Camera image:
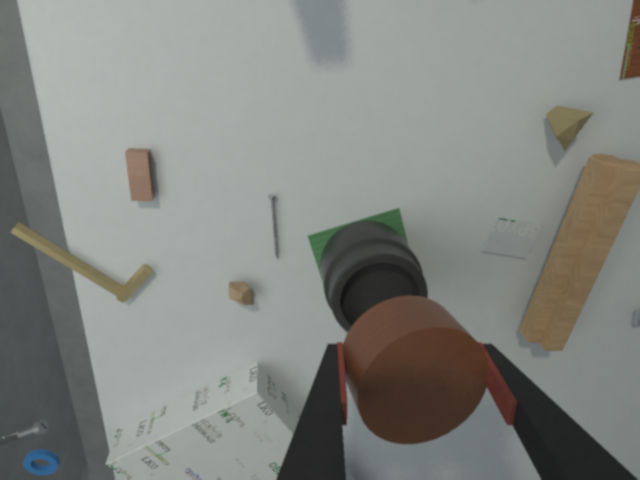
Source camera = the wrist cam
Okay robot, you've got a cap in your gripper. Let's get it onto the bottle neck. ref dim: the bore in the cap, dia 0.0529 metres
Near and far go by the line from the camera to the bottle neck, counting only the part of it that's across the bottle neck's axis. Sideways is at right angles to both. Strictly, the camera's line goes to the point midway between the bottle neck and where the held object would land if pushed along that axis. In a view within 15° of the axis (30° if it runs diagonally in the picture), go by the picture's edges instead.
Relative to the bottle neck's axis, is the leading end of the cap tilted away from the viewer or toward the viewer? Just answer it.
Toward
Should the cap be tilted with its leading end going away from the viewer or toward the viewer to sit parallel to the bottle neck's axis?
Away
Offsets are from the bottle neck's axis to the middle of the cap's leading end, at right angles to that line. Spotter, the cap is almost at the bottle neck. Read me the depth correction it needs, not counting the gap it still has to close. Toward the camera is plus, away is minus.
+9 mm
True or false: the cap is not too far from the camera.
False
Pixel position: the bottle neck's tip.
x=380, y=299
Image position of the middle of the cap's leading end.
x=400, y=350
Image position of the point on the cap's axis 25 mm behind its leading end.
x=422, y=384
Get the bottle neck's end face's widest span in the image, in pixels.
95 px
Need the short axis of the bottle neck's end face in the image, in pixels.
83 px
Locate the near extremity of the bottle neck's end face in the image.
x=363, y=260
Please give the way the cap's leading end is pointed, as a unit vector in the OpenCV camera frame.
[-0.20, -0.35, 0.91]
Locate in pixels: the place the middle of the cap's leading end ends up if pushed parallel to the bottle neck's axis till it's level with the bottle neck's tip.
x=385, y=314
